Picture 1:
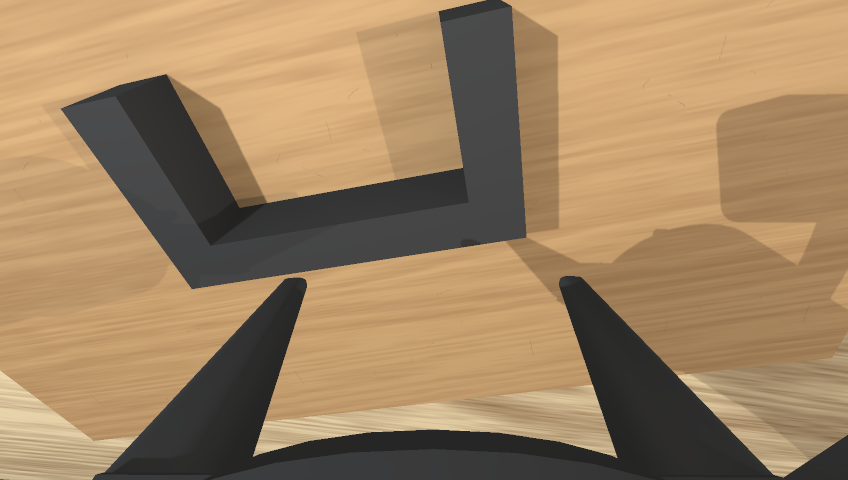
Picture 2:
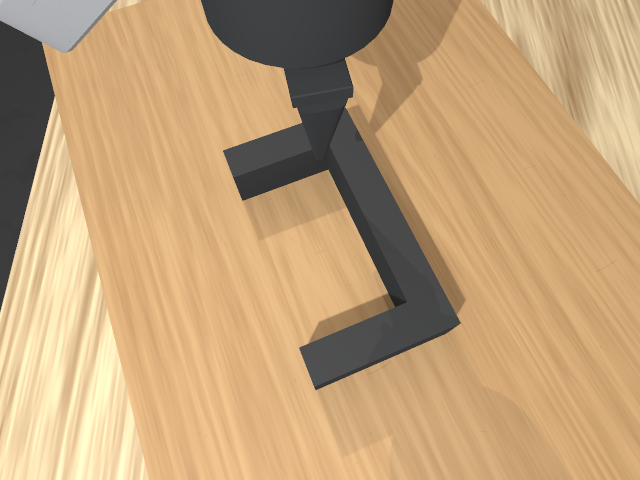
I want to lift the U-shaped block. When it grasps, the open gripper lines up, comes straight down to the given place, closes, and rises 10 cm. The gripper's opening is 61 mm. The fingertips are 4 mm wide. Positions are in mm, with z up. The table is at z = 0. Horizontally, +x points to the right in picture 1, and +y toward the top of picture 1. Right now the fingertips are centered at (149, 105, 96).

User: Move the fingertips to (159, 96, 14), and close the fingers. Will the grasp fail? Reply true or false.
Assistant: false

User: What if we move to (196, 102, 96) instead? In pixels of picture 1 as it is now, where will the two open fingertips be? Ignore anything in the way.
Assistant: (497, 294) and (748, 293)

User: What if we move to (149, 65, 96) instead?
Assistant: (329, 383) and (532, 383)

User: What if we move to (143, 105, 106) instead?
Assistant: (266, 314) and (543, 313)
